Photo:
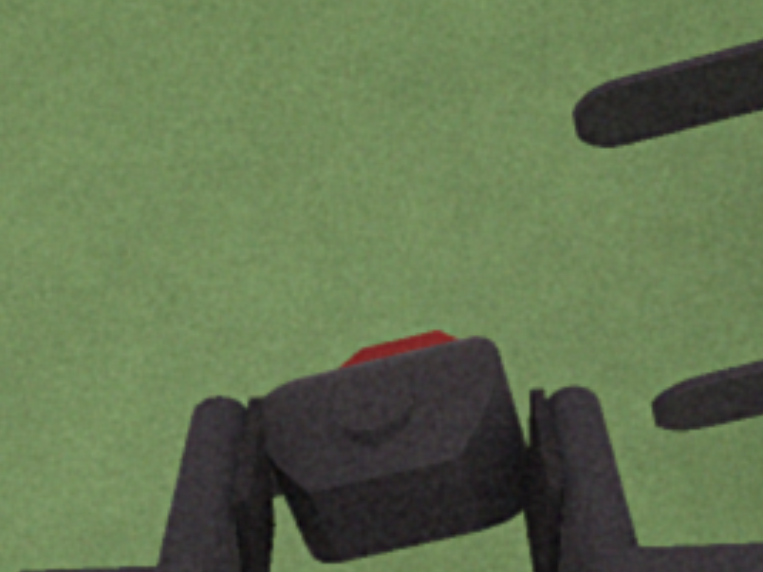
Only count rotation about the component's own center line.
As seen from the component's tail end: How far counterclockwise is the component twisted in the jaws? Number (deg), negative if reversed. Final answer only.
15
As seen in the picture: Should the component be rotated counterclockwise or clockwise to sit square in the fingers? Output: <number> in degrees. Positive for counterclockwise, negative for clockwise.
-15
